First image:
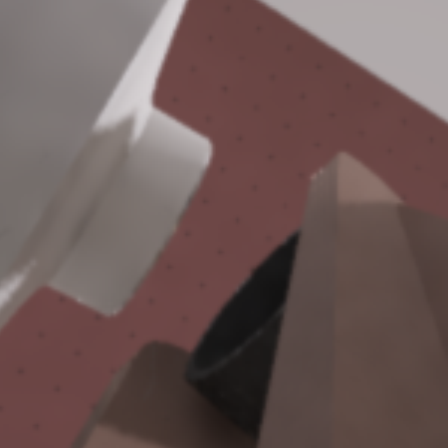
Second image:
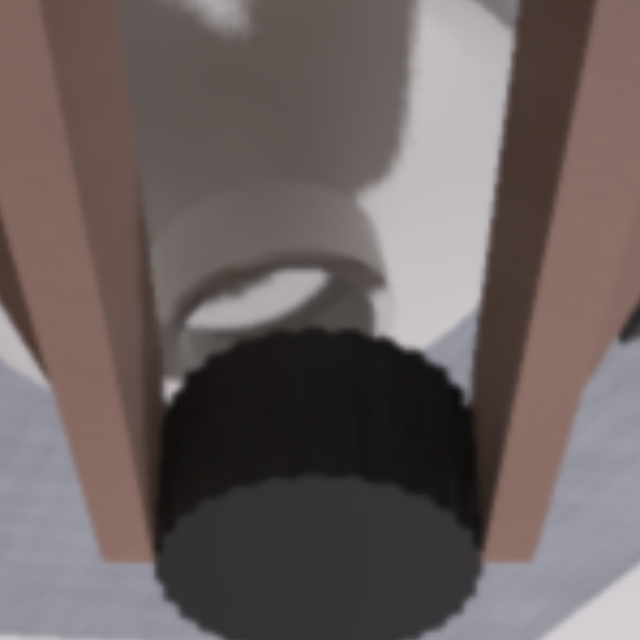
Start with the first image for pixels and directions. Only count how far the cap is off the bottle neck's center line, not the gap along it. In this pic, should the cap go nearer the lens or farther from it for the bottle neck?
Farther
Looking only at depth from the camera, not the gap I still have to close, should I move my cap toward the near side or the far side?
Toward the far side.
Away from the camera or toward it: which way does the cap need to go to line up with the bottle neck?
away
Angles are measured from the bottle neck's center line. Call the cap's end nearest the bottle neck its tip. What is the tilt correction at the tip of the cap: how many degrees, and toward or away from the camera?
1.8° toward the camera
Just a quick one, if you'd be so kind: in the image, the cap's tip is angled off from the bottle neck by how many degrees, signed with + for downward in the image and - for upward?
-12.9°
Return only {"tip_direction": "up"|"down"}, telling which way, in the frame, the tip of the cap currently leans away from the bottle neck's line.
{"tip_direction": "up"}
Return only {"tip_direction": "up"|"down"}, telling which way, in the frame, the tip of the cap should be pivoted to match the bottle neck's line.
{"tip_direction": "down"}
